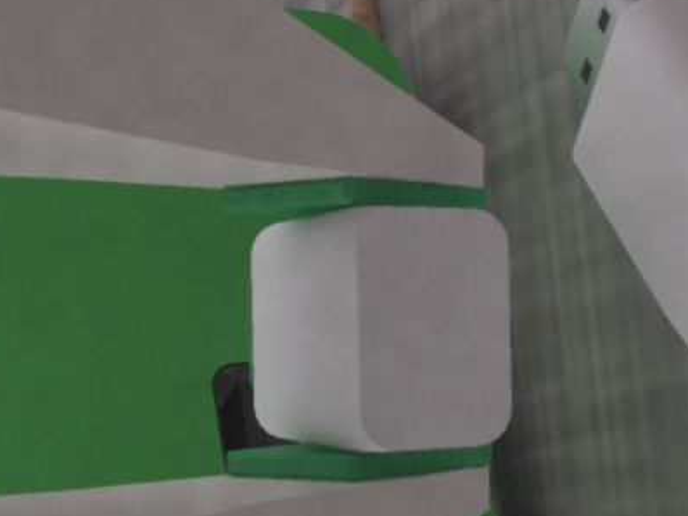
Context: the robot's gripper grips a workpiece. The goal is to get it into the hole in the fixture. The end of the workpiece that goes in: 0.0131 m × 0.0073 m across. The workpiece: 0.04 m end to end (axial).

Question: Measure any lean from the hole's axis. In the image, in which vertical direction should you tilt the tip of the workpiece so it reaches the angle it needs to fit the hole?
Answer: Down
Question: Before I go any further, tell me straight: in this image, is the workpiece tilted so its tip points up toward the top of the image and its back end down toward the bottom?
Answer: Yes
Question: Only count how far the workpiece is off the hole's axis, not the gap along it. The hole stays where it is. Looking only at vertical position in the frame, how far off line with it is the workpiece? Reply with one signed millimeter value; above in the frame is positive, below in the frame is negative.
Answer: +2.4 mm
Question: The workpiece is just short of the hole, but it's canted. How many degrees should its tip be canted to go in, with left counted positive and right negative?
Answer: -5°
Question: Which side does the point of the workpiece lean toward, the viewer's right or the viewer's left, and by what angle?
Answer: The viewer's left, 5°
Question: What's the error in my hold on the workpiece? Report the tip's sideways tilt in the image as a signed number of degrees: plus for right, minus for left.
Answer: -5°
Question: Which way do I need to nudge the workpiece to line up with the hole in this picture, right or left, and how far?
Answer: Right, 2.6 mm
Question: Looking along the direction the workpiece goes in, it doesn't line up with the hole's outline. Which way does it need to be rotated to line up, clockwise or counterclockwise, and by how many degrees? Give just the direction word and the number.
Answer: counterclockwise 2
